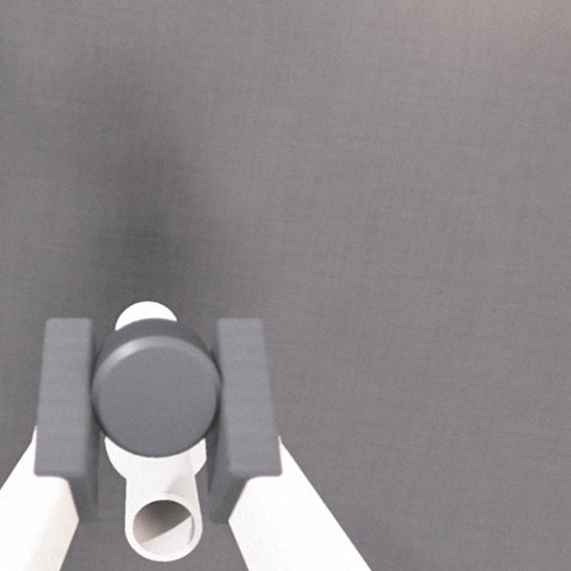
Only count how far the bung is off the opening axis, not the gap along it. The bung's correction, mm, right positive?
0.8 mm
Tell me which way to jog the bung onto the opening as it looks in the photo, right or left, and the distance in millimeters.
Right, 0.8 millimeters
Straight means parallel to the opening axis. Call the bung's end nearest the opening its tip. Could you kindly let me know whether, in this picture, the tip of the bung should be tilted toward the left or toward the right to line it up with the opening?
The tip should be tilted toward the right.
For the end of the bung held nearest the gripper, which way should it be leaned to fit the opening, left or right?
left
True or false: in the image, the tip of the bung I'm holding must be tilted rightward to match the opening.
True
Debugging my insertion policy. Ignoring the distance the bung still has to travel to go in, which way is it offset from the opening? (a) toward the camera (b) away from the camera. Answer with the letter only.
a
